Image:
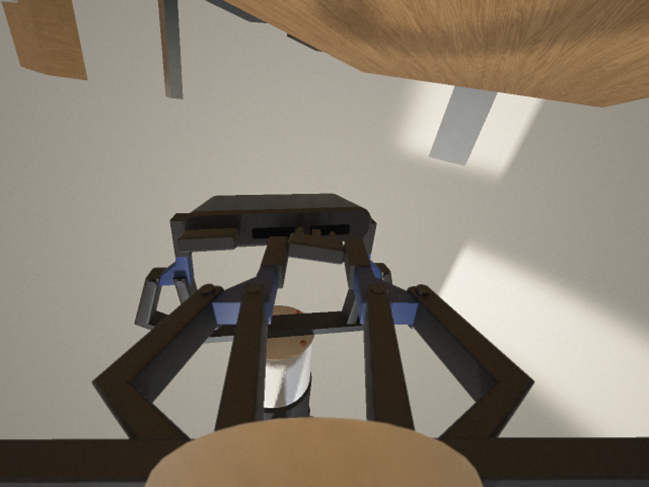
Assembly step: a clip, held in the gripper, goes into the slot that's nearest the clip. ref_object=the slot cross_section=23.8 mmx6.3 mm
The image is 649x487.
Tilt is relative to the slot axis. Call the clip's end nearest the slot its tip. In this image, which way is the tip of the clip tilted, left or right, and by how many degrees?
Right, 11 degrees
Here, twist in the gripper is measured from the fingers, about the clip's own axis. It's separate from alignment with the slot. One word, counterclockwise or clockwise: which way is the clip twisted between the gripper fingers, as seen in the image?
clockwise
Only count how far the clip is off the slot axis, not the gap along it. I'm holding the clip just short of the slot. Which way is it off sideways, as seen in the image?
Left.
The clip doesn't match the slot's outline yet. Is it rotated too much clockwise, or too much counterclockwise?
It's rotated too much clockwise.
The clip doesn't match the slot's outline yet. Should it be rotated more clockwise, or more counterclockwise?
It should be rotated more counterclockwise.
